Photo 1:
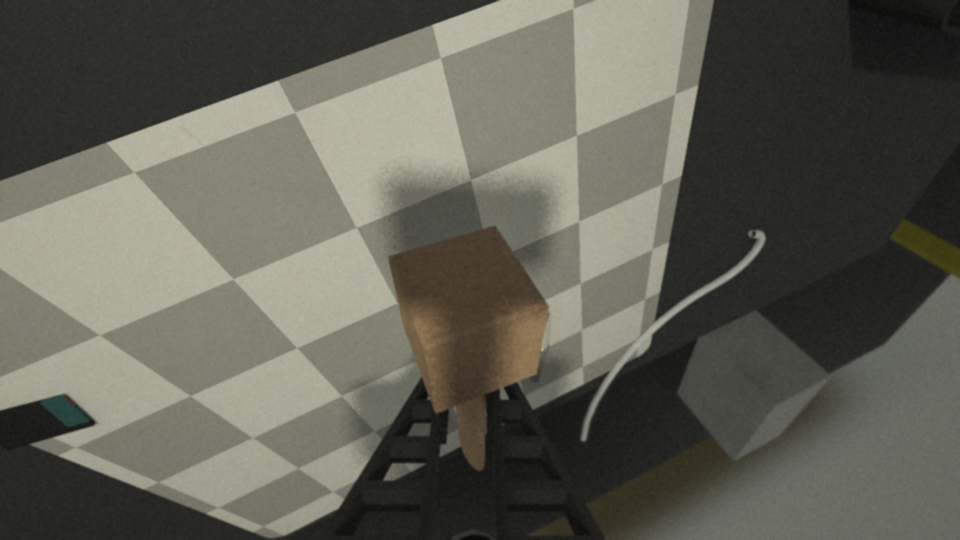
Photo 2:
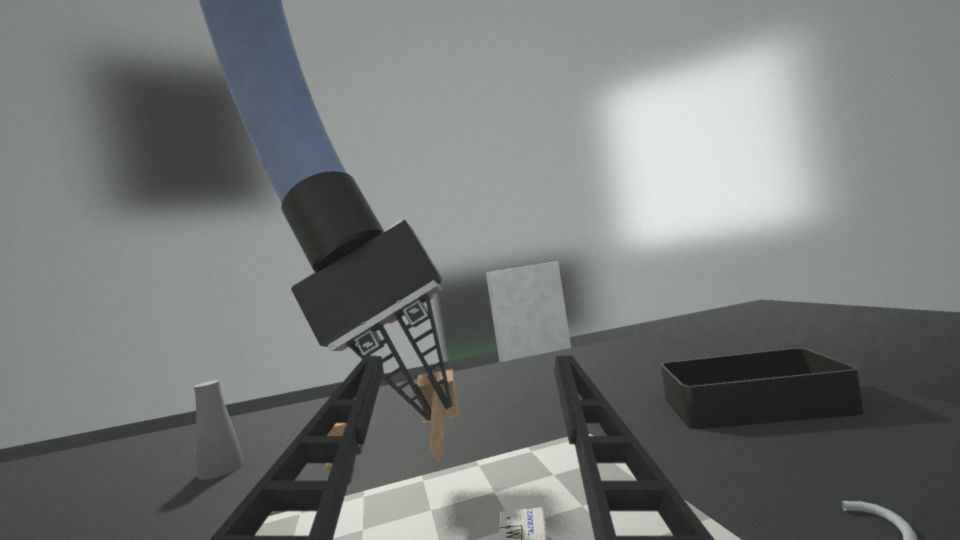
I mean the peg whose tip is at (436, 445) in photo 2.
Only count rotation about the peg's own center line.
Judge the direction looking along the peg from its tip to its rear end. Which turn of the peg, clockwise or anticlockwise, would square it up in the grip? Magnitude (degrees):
22.9 degrees anticlockwise
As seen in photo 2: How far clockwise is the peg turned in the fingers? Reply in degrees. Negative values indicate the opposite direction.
22.9
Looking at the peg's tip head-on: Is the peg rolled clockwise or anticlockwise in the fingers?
Clockwise
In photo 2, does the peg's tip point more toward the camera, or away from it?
Toward
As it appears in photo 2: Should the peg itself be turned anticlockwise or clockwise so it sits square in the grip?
Anticlockwise
